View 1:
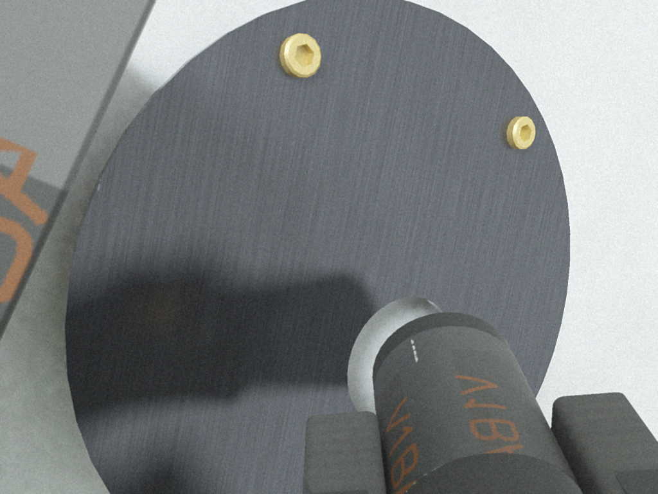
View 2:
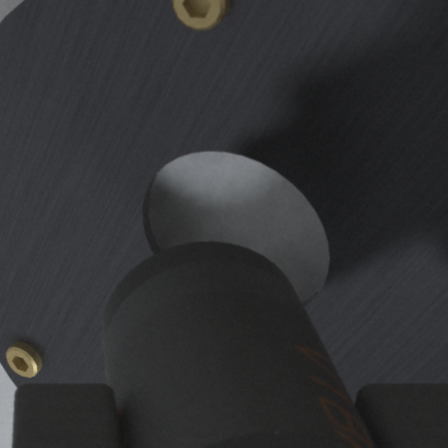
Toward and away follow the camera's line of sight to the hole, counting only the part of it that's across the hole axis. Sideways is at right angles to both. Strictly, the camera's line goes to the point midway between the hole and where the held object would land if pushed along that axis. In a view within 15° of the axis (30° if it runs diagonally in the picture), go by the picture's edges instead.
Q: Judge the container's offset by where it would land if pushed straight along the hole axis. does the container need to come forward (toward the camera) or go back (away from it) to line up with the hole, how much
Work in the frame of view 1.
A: back, 3.4 mm
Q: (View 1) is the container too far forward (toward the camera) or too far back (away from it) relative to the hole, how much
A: too far forward, 3.4 mm
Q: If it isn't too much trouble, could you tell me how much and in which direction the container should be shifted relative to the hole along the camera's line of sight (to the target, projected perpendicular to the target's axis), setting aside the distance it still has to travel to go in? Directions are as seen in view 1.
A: 3.4 mm away from the camera
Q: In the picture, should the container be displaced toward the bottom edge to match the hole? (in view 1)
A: Yes
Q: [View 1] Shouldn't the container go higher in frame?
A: No
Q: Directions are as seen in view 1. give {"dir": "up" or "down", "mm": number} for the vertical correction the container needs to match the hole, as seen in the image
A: {"dir": "down", "mm": 2.3}
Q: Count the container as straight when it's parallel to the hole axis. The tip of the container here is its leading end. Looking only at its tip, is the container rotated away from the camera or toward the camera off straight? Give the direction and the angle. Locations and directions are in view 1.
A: Away from the camera, 21°
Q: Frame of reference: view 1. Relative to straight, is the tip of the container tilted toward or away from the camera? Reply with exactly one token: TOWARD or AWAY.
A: AWAY
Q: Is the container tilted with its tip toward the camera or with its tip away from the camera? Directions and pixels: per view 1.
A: It's tilted 21° with its tip away from the camera.
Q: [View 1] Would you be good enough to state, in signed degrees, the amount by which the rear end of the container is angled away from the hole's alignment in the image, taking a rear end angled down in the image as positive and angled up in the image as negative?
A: +27°
